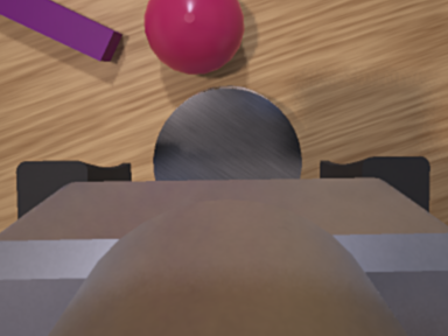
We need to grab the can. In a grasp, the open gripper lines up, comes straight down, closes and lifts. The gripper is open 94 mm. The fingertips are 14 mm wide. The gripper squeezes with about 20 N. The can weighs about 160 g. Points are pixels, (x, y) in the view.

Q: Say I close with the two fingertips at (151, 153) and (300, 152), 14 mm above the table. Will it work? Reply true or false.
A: true
